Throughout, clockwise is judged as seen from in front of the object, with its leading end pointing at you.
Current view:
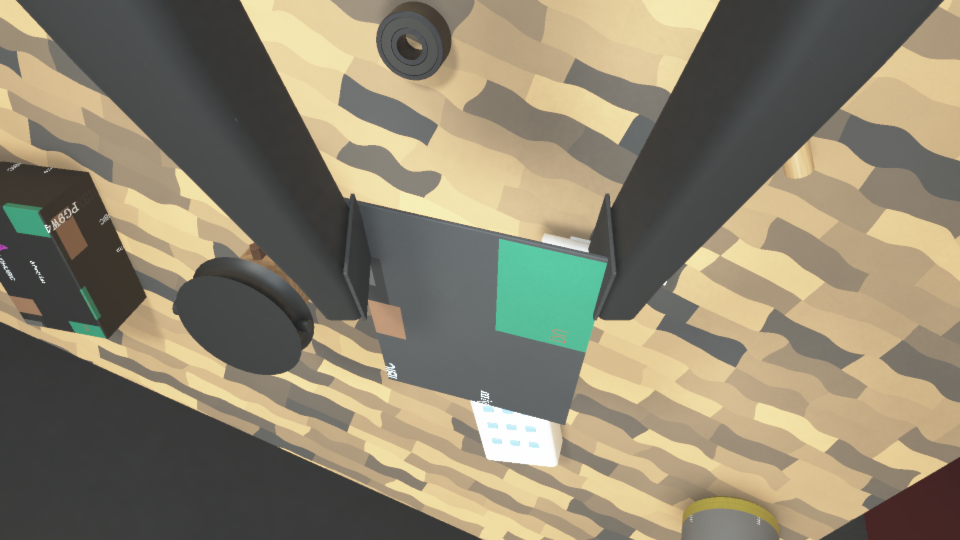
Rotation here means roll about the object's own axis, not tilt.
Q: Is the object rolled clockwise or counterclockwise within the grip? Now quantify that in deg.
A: 16° counterclockwise
